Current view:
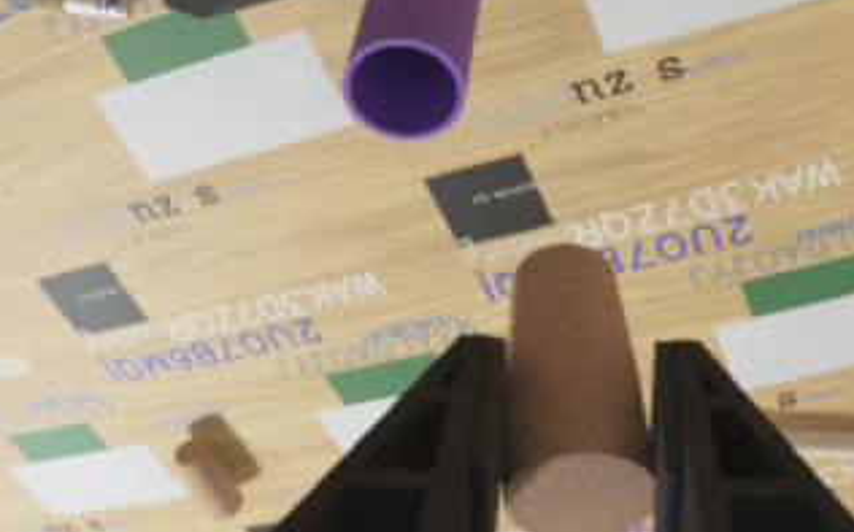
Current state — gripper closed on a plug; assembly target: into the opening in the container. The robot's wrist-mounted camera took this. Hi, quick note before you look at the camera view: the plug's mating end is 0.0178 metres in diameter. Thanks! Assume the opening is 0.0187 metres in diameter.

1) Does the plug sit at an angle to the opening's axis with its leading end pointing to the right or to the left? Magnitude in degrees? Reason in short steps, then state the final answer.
Leading end at (564, 281)
30 mm back along its center line: (576, 447)
If it were straight, that would be at (559, 447)
The difference has a component of 17.5 px to the right
At about 7.95 px/mm, that's 17.5 / 7.95 = 2.2 mm
Its rear end leans asin(2.2 / 30) = 4° that way, so its leading end points to the left
Answer: 4° left
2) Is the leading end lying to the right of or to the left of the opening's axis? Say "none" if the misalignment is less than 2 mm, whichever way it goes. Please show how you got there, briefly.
Leading end at (564, 281), opening at (403, 91)
Gap along the axis ≈ 43.0 mm
Pushed straight in, it lands at (569, 102)
Its miss has a component of 166.6 px to the right
Scale that way ≈ 5.92 px/mm
Offset = 166.6 / 5.92 = 28.1 mm
Answer: Right
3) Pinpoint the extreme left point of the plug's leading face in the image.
(512, 278)
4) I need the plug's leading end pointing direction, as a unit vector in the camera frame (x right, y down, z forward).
[-0.08, -0.61, 0.79]
